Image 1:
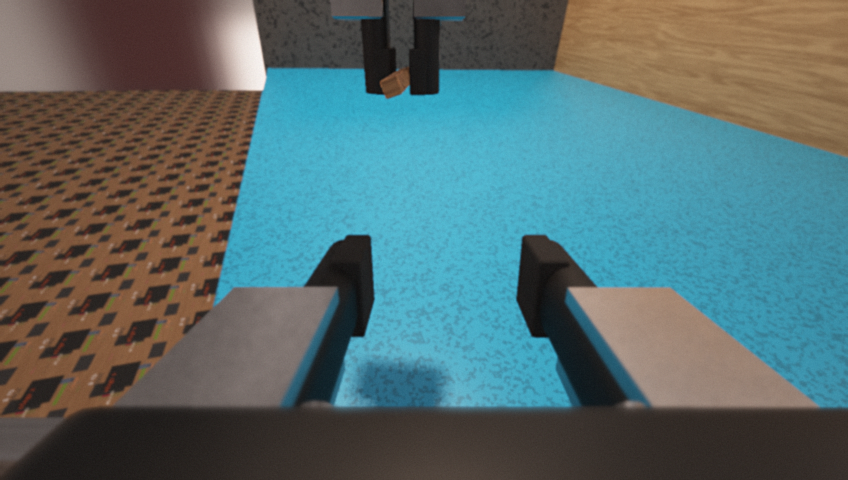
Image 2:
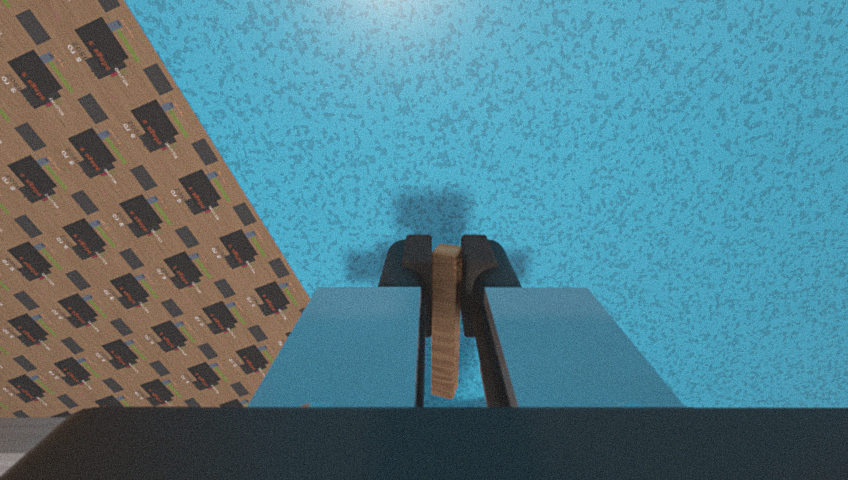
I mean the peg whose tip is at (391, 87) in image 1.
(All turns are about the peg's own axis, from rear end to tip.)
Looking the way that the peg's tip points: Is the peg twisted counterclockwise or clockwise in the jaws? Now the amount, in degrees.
clockwise, 18.9°
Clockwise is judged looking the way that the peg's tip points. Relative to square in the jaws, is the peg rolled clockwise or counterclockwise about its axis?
clockwise
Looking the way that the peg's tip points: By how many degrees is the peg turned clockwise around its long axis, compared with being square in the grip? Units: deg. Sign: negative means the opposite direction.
18.9
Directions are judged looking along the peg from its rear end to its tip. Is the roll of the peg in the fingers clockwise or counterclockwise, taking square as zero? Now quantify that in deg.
clockwise, 18.9°
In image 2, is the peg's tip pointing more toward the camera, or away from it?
away
